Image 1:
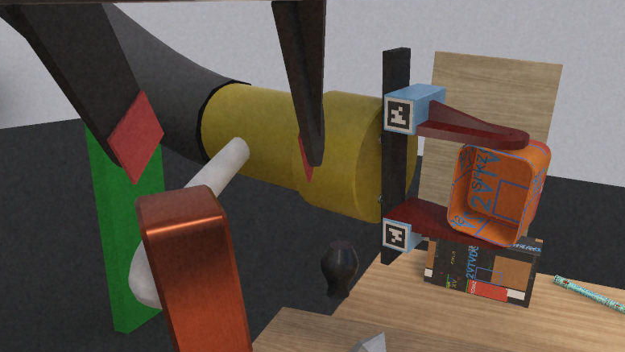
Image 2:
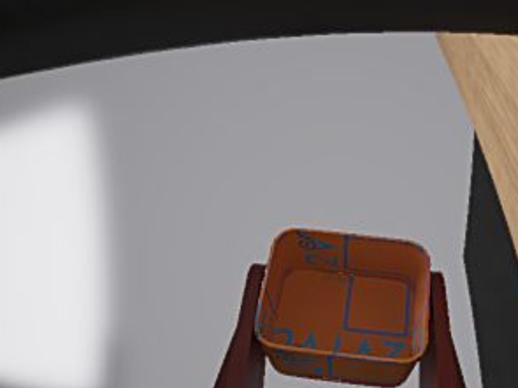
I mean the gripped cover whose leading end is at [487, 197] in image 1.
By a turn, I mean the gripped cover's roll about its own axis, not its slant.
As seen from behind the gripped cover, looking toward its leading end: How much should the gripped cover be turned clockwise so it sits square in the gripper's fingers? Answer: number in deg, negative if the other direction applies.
5

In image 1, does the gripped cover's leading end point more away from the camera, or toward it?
toward
